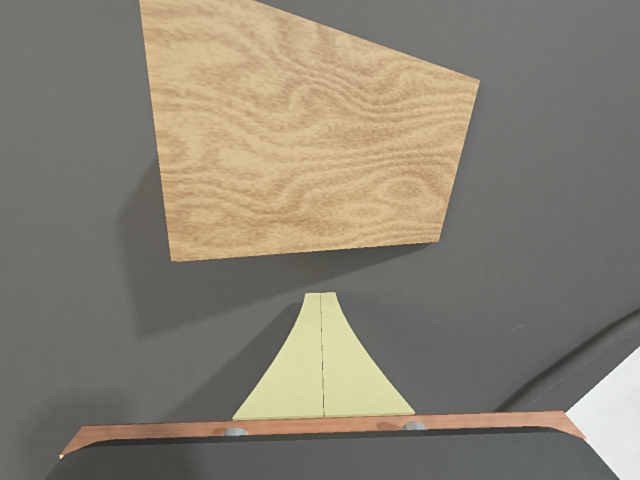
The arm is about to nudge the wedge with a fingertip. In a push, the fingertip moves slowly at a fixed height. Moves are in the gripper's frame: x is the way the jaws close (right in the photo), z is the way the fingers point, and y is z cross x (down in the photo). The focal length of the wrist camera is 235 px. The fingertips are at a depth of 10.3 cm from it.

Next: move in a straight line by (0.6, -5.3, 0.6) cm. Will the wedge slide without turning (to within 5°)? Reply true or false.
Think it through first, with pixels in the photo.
The push goes from (320, 297) to (333, 170).
In the photo, it goes mostly up.
The center of mass is at (306, 154).
The push's line passes right of the center of mass.
Pushing up, right of the center of mass, turns it counterclockwise.
Answer: false
